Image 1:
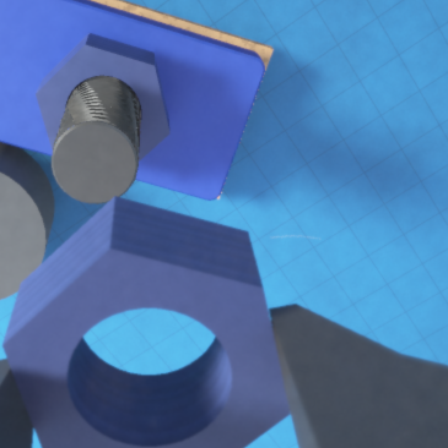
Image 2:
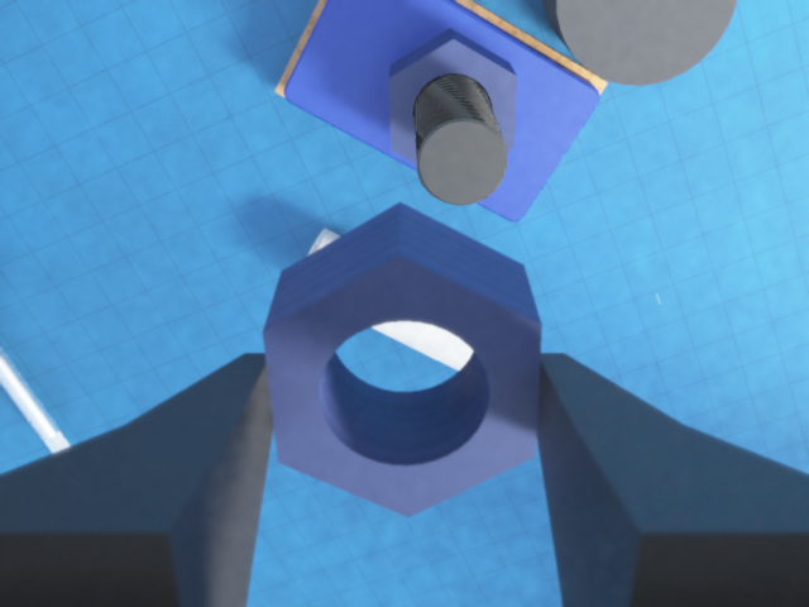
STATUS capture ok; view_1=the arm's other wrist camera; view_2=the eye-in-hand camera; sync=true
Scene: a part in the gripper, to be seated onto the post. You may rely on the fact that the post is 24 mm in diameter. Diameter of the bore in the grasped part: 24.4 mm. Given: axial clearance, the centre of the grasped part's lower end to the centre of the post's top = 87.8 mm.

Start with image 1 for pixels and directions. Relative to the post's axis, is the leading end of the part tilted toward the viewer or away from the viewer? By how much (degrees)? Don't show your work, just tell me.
0.0°
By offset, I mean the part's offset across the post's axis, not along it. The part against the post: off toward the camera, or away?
toward the camera
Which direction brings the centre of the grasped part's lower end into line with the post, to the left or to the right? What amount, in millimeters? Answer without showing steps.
left, 14 mm
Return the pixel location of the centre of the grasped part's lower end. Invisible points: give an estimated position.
[149, 314]
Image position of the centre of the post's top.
[94, 164]
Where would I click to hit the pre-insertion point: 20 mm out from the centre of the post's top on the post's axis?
[89, 191]
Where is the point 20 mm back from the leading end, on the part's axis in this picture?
[149, 379]
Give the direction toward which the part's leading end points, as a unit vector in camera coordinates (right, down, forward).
[0.00, -0.45, 0.89]
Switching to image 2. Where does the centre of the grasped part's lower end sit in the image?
[404, 328]
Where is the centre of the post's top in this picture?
[462, 163]
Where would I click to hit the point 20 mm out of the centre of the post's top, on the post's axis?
[467, 190]
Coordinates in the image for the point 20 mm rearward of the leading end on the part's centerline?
[404, 395]
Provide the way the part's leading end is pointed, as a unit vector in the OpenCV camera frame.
[0.00, -0.45, 0.89]
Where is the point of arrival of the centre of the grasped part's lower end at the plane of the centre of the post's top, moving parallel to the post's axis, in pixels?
[404, 163]
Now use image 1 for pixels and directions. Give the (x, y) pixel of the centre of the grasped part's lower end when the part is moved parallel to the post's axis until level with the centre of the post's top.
[149, 152]
